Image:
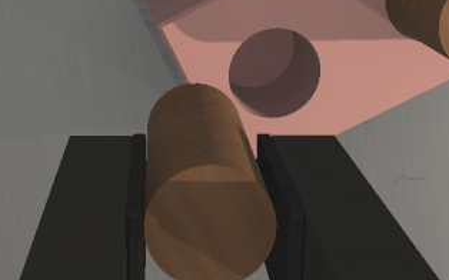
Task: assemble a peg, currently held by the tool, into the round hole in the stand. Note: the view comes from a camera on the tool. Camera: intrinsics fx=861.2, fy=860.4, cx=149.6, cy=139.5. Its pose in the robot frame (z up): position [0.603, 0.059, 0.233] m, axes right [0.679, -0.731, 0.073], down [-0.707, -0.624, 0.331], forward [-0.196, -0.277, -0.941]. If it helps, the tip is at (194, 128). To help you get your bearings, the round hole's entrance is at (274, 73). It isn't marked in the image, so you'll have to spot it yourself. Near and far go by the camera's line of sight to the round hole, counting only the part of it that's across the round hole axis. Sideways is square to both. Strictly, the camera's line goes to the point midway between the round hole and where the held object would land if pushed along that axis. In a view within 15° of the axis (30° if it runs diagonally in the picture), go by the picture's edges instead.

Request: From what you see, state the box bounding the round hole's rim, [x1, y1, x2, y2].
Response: [228, 28, 320, 117]
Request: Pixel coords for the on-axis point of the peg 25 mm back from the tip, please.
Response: (200, 166)
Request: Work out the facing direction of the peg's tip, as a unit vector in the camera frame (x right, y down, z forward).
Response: [0.01, -0.28, 0.96]
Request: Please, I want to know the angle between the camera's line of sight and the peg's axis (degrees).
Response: 15.7
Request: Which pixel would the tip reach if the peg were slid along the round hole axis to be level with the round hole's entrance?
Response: (185, 105)
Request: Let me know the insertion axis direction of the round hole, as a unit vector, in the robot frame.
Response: [0.00, 0.00, -1.00]
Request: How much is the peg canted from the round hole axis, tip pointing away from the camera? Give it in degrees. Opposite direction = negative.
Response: 5.0
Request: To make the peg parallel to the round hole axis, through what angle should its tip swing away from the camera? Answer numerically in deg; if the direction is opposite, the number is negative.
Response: -5.0
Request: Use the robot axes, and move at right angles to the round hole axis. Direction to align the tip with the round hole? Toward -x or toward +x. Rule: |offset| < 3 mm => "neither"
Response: +x
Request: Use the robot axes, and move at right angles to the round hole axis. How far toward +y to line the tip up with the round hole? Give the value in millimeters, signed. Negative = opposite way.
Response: -9.9
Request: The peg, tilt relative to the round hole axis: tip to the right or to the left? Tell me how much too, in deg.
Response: 2.3° right
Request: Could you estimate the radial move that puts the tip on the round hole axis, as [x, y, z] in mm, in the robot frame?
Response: [18.8, -9.9, 0.0]
